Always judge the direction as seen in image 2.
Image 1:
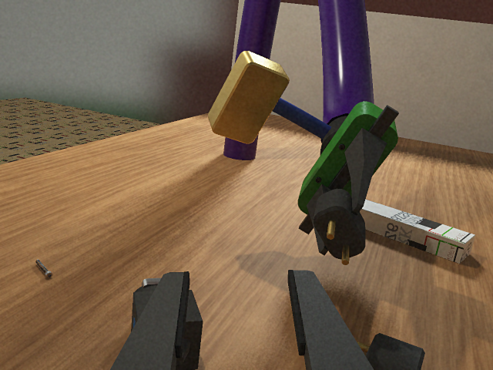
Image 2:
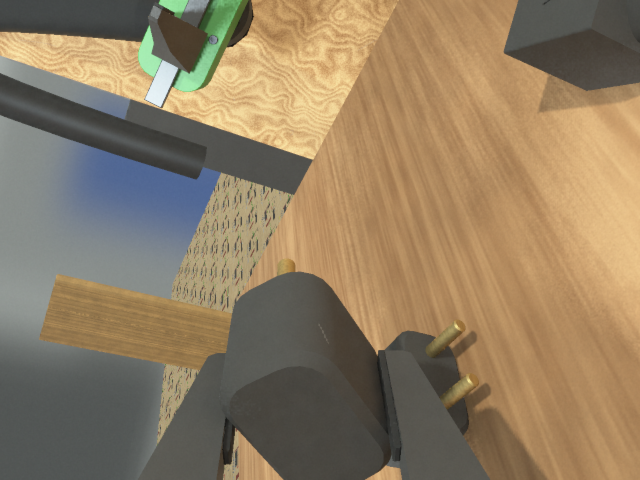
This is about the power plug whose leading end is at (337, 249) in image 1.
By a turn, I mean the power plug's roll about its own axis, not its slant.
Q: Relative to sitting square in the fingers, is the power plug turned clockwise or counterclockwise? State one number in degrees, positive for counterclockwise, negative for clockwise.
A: +30.3
